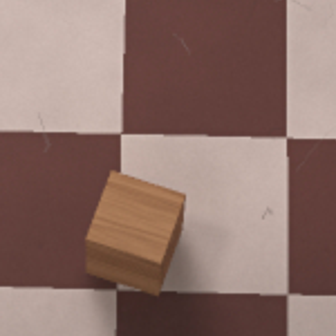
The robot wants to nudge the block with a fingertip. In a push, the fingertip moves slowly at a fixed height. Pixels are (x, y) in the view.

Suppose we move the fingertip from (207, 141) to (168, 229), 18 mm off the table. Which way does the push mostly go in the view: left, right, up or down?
down

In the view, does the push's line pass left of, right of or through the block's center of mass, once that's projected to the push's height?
Right of it

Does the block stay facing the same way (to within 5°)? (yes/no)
no
